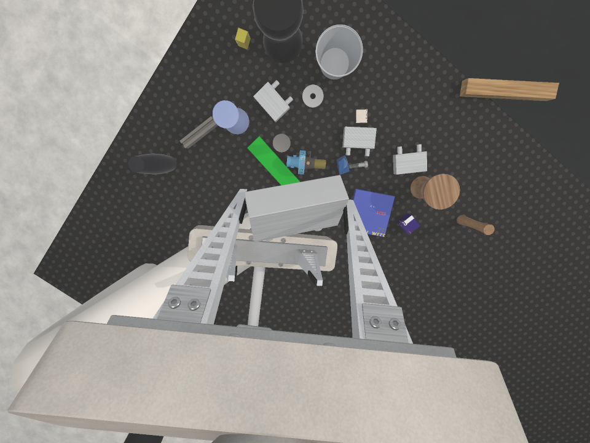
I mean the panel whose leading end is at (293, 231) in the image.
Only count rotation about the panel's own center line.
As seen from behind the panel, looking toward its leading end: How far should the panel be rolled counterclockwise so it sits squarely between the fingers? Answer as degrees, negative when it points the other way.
-19

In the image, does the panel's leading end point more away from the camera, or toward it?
away

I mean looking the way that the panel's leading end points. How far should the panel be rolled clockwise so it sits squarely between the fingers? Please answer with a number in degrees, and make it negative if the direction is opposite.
19
